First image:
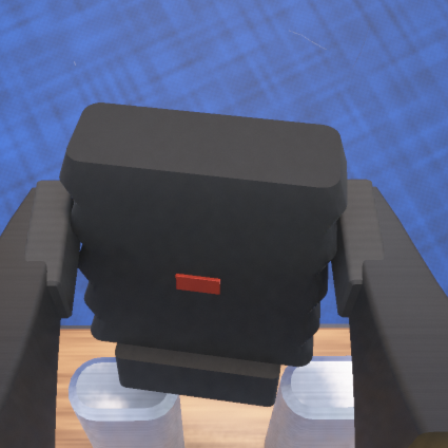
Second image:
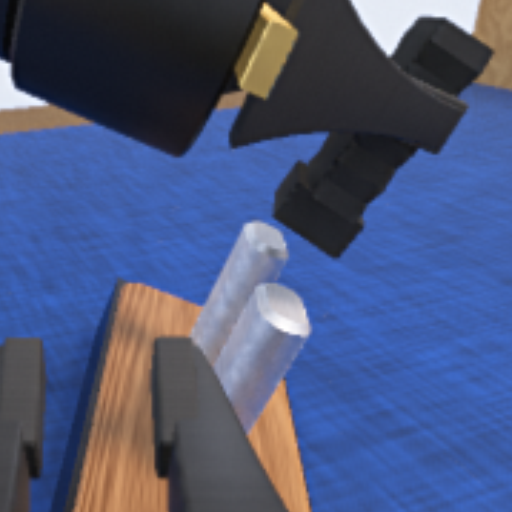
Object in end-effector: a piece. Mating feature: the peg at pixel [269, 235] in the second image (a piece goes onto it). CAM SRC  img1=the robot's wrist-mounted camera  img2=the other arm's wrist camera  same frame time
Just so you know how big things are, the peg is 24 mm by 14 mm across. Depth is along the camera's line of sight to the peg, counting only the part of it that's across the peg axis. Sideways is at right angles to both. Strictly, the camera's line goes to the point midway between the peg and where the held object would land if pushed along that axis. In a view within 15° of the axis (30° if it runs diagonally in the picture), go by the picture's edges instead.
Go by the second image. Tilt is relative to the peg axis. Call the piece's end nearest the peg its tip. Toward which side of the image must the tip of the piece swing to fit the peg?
Right

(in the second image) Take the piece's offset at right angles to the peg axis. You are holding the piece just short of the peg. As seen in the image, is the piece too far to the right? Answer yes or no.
Yes

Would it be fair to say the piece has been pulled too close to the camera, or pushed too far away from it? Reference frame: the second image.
pulled
